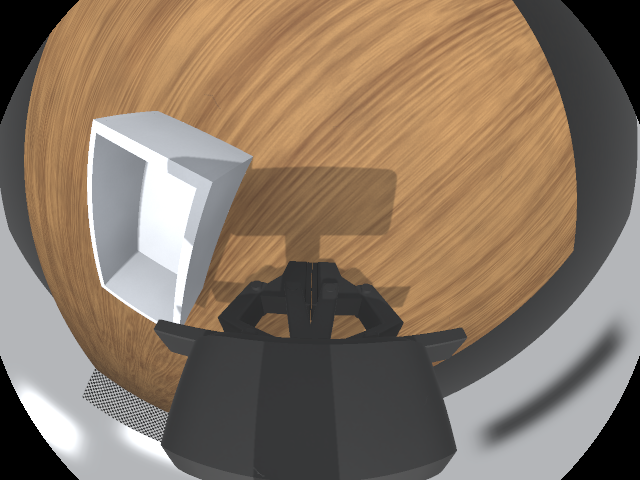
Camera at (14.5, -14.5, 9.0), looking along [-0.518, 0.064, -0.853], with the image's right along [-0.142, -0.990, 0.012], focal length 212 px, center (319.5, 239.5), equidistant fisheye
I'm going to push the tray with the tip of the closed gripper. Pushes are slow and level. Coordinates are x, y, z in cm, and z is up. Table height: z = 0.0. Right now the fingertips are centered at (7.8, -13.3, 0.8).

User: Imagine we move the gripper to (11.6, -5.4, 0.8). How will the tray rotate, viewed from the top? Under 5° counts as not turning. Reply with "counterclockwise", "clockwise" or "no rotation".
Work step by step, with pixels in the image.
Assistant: The push goes from (312, 270) to (157, 228).
In the image, it goes mostly left.
The center of mass is at (159, 226). Projected to the push's height, it's at (167, 219).
The push's line passes below the center of mass.
Pushing left, below the center of mass, turns it clockwise.
Answer: clockwise

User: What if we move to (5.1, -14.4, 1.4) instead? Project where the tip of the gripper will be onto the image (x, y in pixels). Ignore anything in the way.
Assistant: (340, 311)

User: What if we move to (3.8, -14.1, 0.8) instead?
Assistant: (336, 317)

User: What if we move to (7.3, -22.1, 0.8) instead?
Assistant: (465, 254)
